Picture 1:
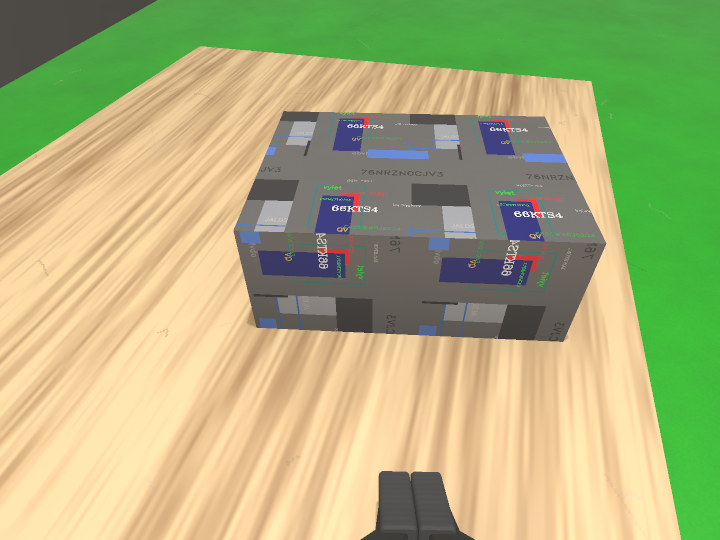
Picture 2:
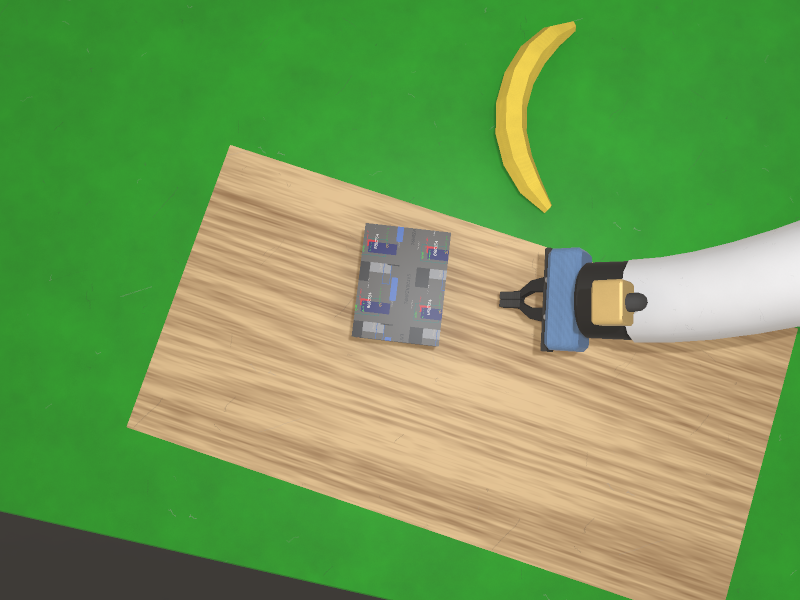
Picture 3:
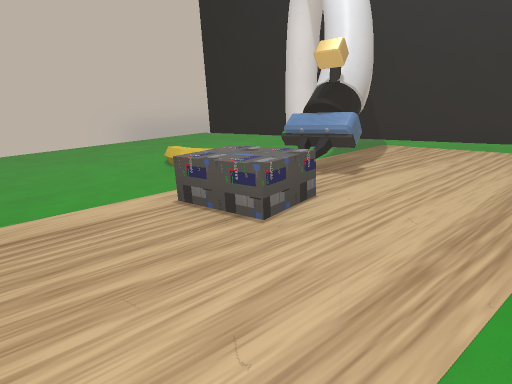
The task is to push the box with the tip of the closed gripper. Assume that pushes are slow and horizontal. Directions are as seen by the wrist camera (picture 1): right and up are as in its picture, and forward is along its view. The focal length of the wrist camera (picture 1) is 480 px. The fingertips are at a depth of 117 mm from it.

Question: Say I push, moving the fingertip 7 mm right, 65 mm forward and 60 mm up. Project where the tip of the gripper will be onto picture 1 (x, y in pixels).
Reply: [410, 256]

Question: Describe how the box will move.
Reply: It slides along with almost no turn.
